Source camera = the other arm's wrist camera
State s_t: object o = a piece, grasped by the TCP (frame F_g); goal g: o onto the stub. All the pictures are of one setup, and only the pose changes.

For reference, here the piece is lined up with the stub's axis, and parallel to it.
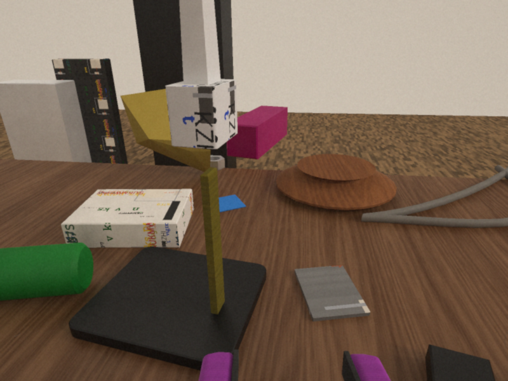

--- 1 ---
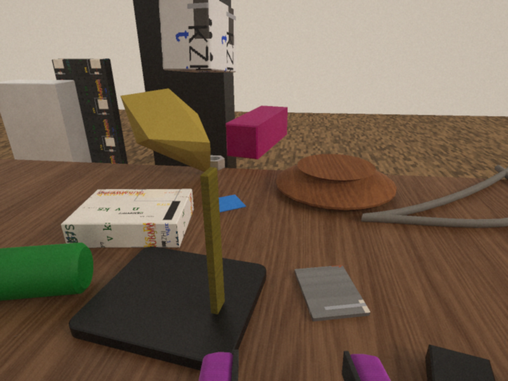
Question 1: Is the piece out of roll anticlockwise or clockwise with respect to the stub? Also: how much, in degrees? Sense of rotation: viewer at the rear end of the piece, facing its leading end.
Clockwise, 1 degree
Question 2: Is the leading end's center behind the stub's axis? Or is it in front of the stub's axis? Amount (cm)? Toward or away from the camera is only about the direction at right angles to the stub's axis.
Behind, 0.01 cm
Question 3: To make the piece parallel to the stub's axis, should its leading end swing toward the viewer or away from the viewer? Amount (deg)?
Away, 7 degrees
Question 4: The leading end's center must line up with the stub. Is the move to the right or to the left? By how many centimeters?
0.00 cm

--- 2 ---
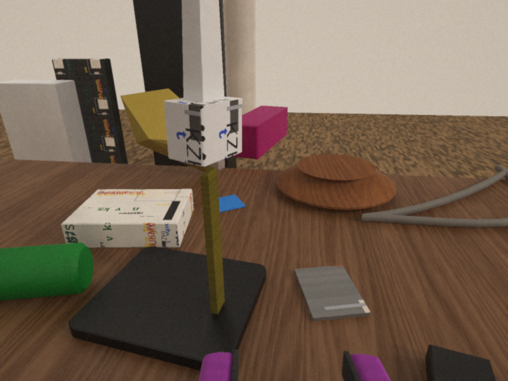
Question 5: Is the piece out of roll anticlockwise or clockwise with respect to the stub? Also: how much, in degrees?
Clockwise, 17 degrees
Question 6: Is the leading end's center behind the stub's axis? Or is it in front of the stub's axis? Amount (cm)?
In front, 0.16 cm
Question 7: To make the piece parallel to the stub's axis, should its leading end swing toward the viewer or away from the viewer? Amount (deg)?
Away, 1 degree
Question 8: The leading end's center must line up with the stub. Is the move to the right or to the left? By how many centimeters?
Right, 0.04 cm
